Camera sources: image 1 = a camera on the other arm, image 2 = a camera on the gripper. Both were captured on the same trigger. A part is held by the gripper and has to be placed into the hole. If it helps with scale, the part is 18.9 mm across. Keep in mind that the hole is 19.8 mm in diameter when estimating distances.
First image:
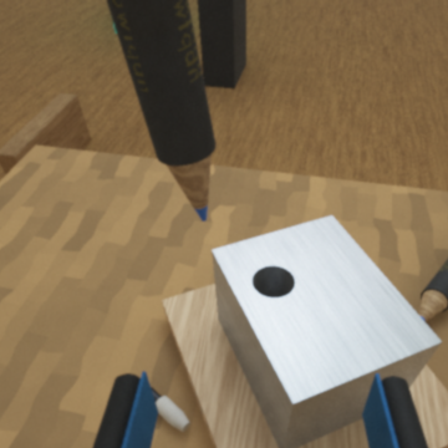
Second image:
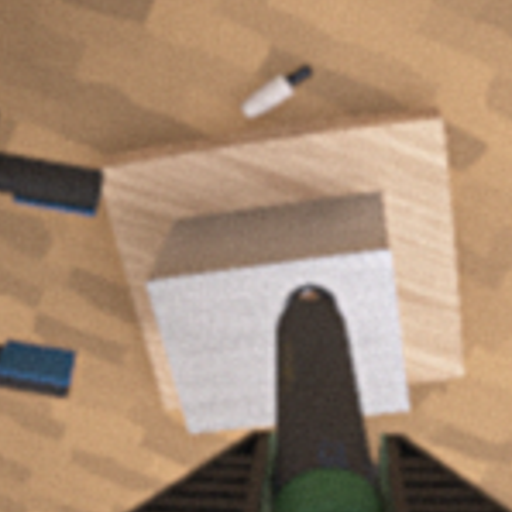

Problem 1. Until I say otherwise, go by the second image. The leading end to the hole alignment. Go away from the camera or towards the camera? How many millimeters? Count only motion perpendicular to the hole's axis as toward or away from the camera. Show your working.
The second image: leading end at [308, 292], hole at [311, 308]
The first image: leading end at [204, 219], hole at [273, 281]
Let g be the gap along the axis, d the offset away from the second image's camera, and s the offset to the right in the second image
s ≈ -1.4 mm
In the second image it looks -4.8 mm out along the axis: 0.49 g + 0.87 d = -4.8
In the first image it looks 20.3 mm out along the axis: 0.67 g + 0.22 d + 0.71 s = 20.3
Solving: g = 41.2 mm, d = -28.7 mm
=> 28.7 mm away
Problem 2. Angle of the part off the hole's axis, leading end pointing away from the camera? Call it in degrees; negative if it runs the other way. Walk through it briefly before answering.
Leading end at [308, 292]
50 mm back along its center line: [314, 369]
If it were straight, that would be at [301, 390]
The difference has a component of 20.8 px towards the camera
At about 3.48 px/mm, that's 20.8 / 3.48 = 6.0 mm
Its tail end leans asin(6.0 / 50) = 7° that way, so its leading end points away from the camera
=> +7
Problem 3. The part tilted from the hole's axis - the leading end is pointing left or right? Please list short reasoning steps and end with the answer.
Leading end at [308, 292]
50 mm back along its center line: [314, 369]
If it were straight, that would be at [301, 390]
The difference has a component of 12.0 px right
At about 4.22 px/mm, that's 12.0 / 4.22 = 2.8 mm
Its tail end leans asin(2.8 / 50) = 3° that way, so its leading end points left
=> left
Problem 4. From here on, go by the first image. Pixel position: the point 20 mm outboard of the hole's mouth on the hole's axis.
[276, 249]
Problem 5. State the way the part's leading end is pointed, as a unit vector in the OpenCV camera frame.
[0.12, 0.65, 0.75]
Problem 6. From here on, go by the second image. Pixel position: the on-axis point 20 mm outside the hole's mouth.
[309, 338]
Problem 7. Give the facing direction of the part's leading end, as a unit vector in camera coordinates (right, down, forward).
[-0.04, -0.42, 0.91]
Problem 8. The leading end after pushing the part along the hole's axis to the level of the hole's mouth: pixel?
[312, 234]
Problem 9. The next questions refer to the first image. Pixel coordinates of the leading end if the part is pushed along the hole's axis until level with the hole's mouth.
[211, 292]
